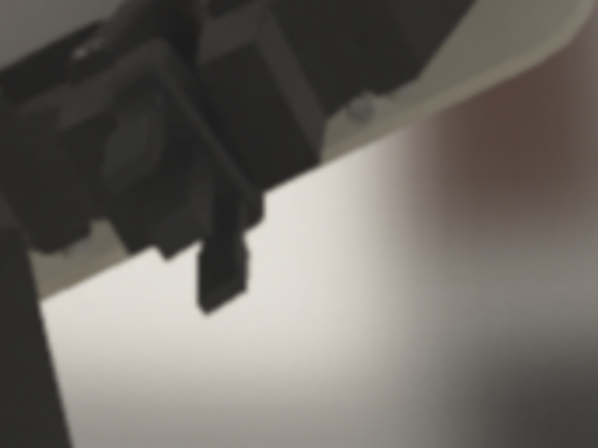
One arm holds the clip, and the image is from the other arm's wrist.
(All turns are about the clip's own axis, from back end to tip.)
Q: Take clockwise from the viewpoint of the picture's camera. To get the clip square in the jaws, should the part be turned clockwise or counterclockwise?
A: clockwise
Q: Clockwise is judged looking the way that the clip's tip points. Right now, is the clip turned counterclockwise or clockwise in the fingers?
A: clockwise
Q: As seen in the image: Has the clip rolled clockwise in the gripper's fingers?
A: no
